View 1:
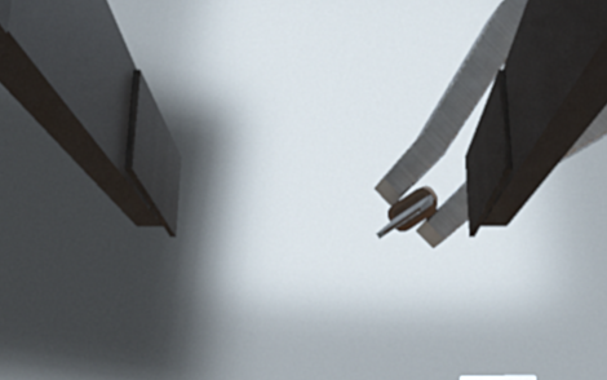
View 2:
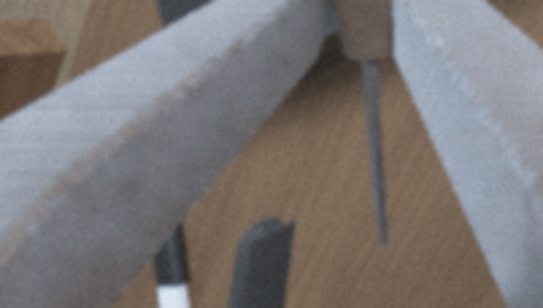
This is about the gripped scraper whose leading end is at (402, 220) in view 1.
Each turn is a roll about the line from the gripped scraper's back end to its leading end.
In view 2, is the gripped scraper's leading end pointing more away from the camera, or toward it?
away

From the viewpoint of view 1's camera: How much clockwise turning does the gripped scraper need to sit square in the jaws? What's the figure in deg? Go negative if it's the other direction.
-11
